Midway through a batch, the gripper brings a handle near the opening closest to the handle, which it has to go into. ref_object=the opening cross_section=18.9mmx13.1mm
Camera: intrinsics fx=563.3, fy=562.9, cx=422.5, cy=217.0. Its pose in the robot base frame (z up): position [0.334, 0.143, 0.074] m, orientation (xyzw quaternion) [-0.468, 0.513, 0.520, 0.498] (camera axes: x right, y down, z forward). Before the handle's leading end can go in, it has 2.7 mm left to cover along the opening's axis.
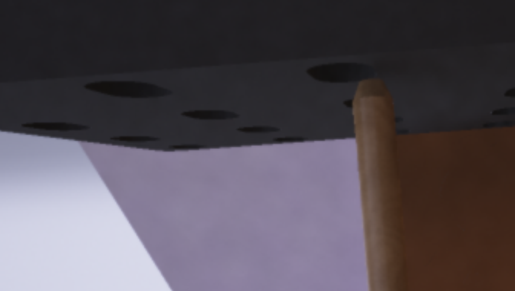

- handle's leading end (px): x=371, y=84
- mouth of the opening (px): x=342, y=73
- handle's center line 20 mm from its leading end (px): x=379, y=183
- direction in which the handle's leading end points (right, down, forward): [-0.08, -1.00, 0.00]
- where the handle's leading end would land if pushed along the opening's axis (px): x=370, y=70
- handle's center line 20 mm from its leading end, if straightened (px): x=379, y=184
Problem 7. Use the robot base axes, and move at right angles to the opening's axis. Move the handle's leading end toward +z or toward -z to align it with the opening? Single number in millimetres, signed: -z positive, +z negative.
-5.7
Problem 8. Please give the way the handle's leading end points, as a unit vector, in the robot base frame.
[1.00, -0.03, 0.01]
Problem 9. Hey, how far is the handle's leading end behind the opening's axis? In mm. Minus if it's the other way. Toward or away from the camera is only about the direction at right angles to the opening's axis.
-1.6
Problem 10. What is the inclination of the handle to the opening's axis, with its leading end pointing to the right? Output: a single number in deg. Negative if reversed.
0
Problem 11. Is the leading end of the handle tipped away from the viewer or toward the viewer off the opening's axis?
away
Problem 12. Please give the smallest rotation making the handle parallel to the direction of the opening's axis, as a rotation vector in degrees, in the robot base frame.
[0, 1, -3]
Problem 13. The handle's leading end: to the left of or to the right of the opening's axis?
right
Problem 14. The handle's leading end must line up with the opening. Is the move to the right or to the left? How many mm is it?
5.6 mm left
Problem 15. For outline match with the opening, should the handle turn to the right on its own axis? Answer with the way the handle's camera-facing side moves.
no
